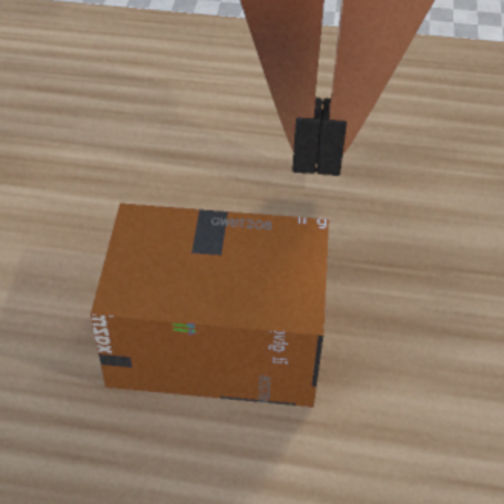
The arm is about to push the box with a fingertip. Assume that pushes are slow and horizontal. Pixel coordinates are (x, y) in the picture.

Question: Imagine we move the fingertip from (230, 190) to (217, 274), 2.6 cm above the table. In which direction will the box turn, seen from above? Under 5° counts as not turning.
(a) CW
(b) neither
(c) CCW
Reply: b
